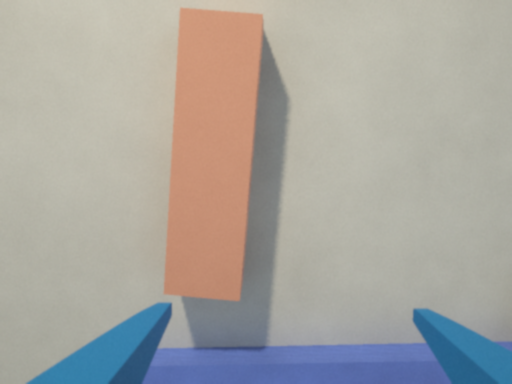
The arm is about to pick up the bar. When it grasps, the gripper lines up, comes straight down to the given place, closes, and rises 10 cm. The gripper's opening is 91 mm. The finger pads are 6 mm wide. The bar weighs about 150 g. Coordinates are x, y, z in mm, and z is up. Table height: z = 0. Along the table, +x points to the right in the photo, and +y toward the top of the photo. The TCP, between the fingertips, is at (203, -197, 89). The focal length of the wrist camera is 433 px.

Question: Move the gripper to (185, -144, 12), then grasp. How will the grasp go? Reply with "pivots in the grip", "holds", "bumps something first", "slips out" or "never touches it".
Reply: holds
